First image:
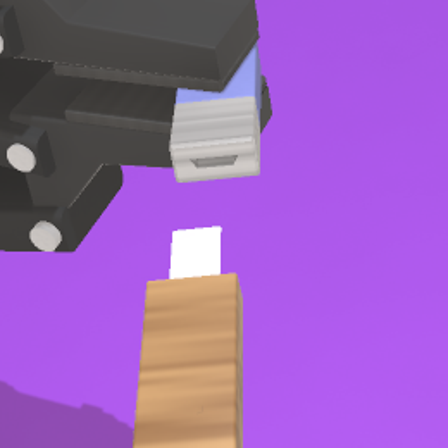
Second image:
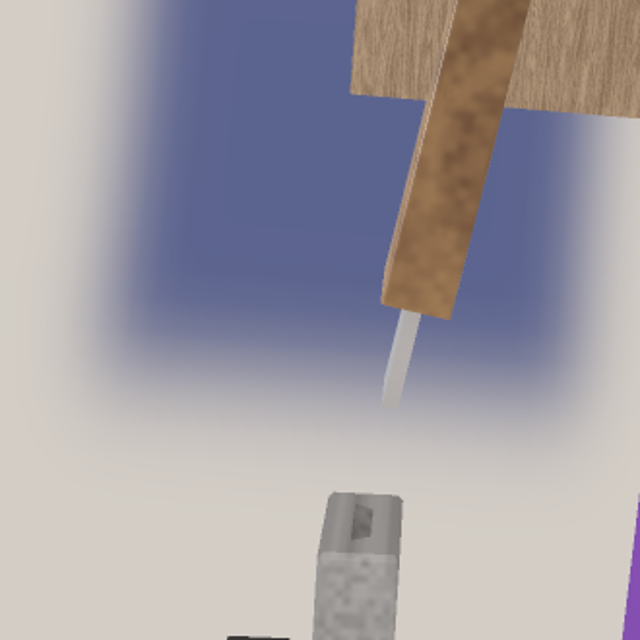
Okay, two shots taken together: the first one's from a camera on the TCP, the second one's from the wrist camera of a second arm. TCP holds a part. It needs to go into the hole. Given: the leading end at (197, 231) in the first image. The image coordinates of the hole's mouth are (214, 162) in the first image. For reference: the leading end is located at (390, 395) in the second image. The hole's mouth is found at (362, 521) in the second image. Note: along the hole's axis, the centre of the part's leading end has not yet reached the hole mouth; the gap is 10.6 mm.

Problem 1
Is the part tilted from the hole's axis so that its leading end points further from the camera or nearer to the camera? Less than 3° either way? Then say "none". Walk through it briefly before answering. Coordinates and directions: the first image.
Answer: Leading end at (197, 231)
20 mm back along its center line: (190, 393)
If it were straight, that would be at (185, 370)
The difference has a component of 25.2 px further from the camera
At about 7.31 px/mm, that's 25.2 / 7.31 = 3.4 mm
Its rear end leans asin(3.4 / 20) = 10° that way, so its leading end points nearer to the camera
Answer: nearer

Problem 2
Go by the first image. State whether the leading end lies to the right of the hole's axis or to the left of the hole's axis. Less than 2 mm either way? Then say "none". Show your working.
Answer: Leading end at (197, 231), hole at (214, 162)
Gap along the axis ≈ 10.6 mm
Pushed straight in, it lands at (202, 173)
Its miss has a component of 10.8 px to the left
Scale that way ≈ 8.14 px/mm
Offset = 10.8 / 8.14 = 1.3 mm
Answer: none

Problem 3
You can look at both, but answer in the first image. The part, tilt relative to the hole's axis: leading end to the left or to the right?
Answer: left

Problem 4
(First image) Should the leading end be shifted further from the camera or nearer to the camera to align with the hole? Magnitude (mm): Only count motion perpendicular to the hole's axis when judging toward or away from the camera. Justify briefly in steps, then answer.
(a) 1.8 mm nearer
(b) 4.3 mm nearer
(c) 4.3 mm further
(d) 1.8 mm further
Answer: The first image: leading end at (197, 231), hole at (214, 162)
The second image: leading end at (390, 395), hole at (362, 521)
Let g be the gap along the axis, d the offset away from the first image's camera, and s the offset to the right in the first image
s ≈ -1.3 mm
In the first image it looks 7.9 mm out along the axis: 0.61 g + 0.79 d + 0.01 s = 7.9
In the second image it looks 8.8 mm out along the axis: 0.9 g - 0.1 d + 0.42 s = 8.8
Solving: g = 10.6 mm, d = 1.8 mm
Answer: a
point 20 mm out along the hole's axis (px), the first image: (206, 279)
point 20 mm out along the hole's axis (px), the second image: (378, 263)
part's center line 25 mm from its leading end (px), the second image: (472, 68)
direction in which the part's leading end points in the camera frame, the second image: [-0.24, 0.97, 0.08]
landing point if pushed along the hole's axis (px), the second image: (381, 533)

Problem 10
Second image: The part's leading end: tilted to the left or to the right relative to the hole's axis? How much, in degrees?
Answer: left, 10°

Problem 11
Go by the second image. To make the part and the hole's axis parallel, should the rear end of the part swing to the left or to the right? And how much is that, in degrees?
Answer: left, 10°
